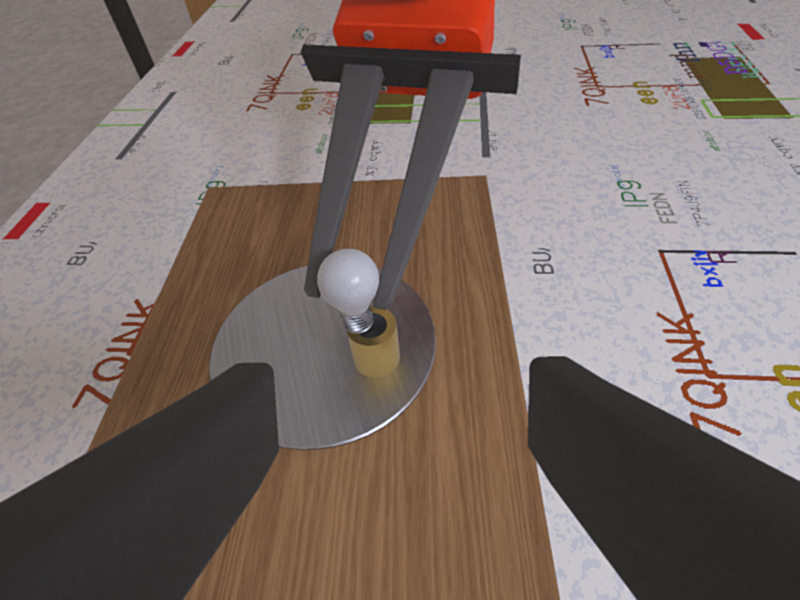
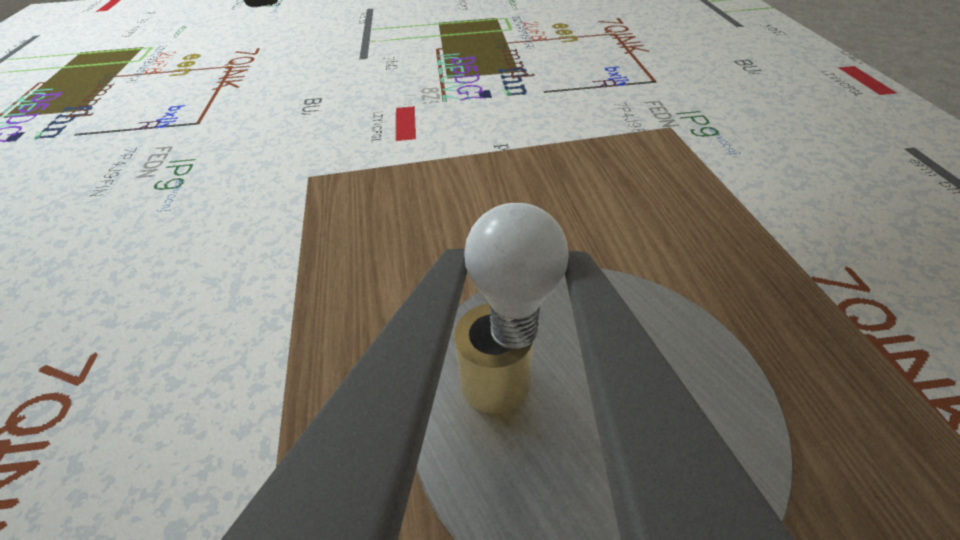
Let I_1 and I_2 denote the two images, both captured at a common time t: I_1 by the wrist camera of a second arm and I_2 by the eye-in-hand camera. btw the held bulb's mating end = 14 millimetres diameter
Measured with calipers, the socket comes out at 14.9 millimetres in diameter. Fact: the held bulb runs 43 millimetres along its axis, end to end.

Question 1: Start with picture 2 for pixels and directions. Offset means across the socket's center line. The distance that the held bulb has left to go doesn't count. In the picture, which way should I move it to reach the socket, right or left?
left

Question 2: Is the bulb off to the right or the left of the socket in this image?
The right

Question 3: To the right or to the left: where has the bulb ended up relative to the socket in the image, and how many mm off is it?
To the right, 5.9 mm

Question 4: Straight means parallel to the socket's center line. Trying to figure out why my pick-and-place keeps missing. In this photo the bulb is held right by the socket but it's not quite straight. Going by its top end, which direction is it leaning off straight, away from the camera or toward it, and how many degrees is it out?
Away from the camera, 2°

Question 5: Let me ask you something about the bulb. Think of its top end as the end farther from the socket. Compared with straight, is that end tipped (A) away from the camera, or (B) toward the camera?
A

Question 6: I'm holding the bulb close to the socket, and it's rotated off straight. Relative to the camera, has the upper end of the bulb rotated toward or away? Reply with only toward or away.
away
